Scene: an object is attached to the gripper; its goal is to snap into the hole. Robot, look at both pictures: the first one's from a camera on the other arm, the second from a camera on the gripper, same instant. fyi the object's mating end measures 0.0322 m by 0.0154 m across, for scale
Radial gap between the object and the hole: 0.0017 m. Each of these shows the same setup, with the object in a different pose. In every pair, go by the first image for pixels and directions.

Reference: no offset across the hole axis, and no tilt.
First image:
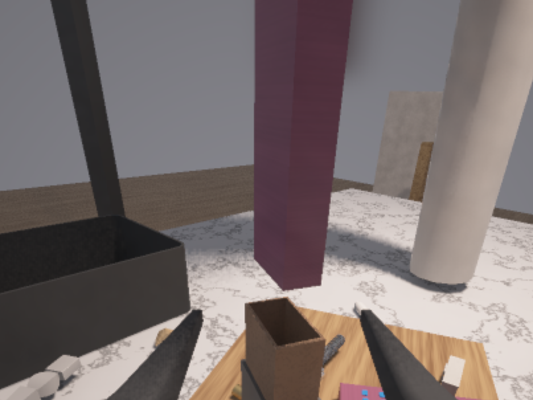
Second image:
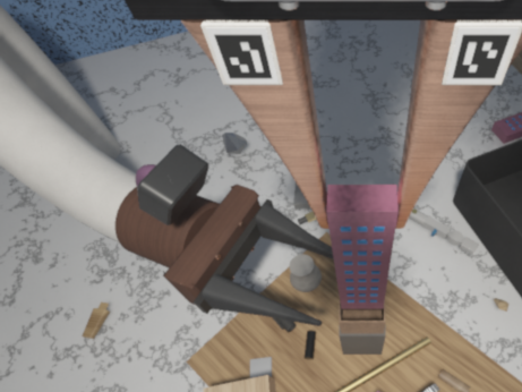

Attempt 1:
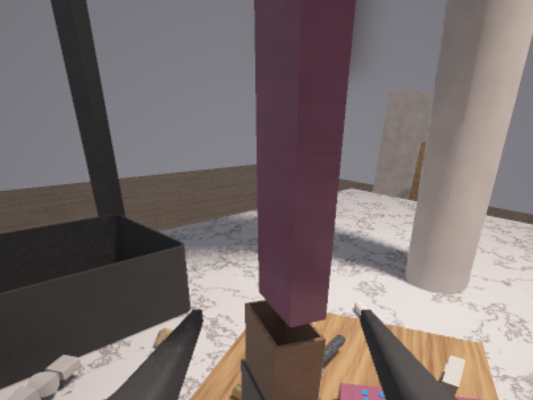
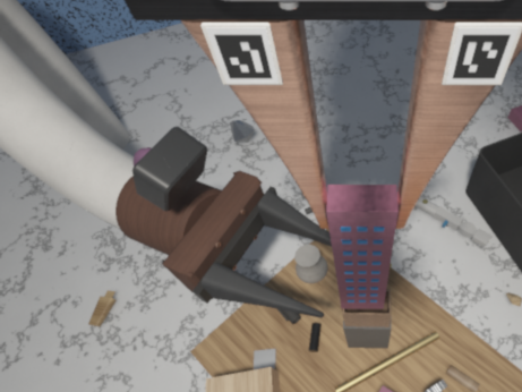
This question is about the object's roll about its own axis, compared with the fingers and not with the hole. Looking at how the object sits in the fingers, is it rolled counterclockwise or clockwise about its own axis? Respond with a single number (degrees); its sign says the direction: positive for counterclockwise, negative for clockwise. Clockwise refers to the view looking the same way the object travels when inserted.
0
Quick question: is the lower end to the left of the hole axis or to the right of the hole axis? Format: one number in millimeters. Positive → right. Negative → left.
+2.9
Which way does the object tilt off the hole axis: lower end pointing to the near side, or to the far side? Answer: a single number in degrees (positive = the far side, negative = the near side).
-1
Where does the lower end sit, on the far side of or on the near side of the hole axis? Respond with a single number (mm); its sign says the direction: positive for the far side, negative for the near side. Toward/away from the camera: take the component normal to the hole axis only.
-2.4
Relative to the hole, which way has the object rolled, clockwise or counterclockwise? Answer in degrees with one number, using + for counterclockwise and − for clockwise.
+2

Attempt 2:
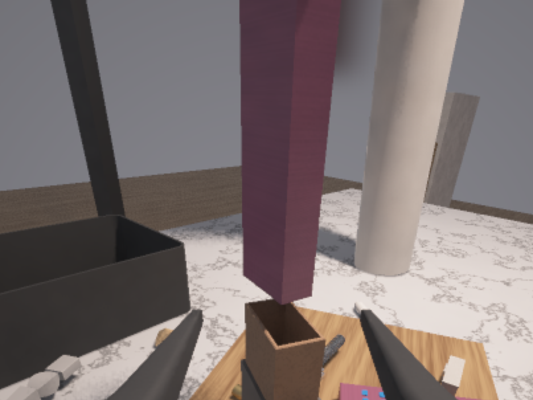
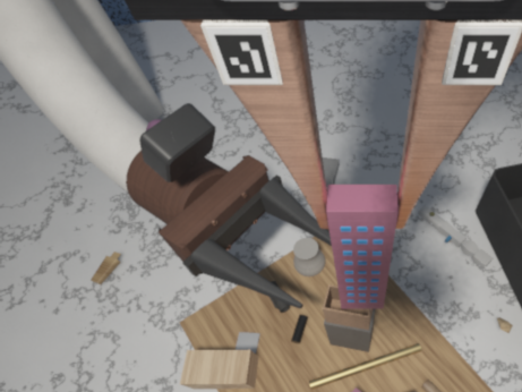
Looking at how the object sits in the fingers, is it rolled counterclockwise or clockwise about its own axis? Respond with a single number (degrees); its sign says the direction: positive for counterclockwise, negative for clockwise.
0
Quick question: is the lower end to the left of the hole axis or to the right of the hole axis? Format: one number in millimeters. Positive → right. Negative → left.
-3.6
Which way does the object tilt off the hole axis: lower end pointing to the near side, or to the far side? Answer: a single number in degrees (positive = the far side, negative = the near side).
0
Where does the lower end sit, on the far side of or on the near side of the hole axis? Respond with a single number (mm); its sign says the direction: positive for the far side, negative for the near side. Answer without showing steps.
+11.0
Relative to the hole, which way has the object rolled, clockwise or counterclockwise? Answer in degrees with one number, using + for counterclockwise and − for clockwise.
+11
